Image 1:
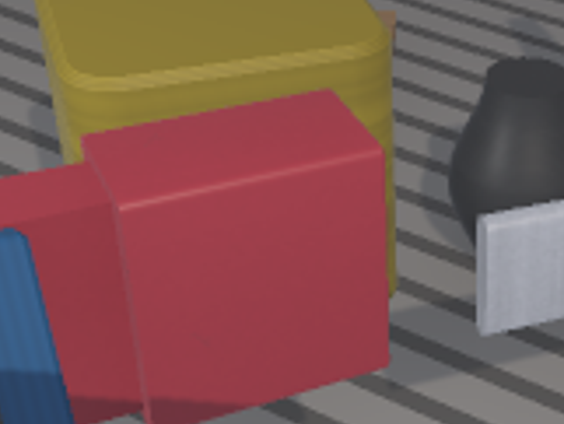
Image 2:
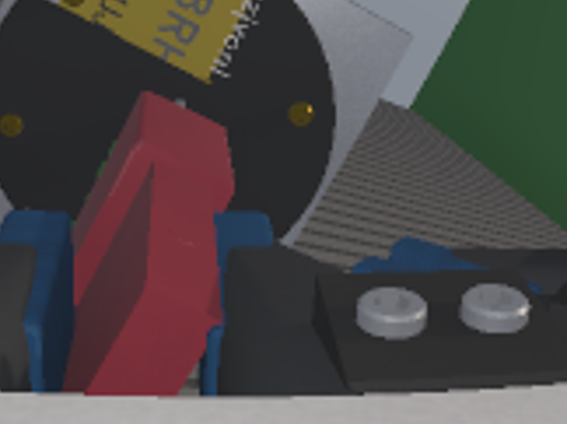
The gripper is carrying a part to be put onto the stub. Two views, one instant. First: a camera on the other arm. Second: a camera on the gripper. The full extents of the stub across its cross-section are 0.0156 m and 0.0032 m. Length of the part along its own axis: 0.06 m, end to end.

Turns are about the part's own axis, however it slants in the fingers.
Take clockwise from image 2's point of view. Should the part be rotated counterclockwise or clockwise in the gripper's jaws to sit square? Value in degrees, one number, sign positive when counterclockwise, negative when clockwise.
26
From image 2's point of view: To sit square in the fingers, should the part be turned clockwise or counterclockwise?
counterclockwise
